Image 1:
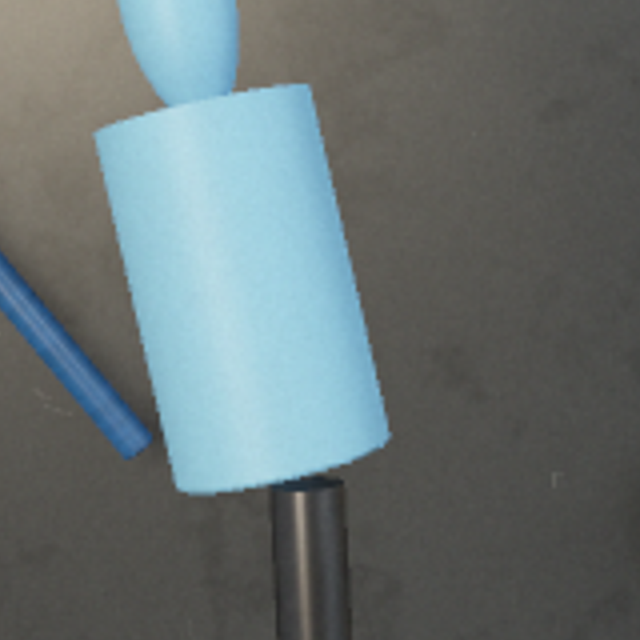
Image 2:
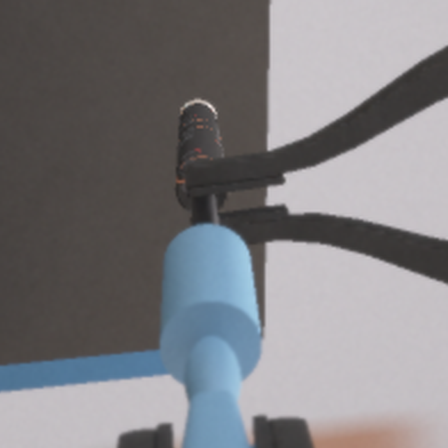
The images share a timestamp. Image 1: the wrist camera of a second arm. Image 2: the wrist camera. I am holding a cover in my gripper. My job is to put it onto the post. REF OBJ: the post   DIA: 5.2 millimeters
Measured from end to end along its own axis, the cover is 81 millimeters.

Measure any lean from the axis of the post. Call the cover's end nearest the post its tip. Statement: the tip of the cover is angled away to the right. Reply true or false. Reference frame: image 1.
true
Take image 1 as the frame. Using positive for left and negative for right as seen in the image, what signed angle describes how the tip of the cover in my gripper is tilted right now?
-10.1°
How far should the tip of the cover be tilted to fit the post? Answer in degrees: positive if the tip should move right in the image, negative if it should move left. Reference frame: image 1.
-10.1°
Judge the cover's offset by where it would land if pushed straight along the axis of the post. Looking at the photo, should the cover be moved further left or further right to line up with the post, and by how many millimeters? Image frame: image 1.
Further right, 1.5 mm
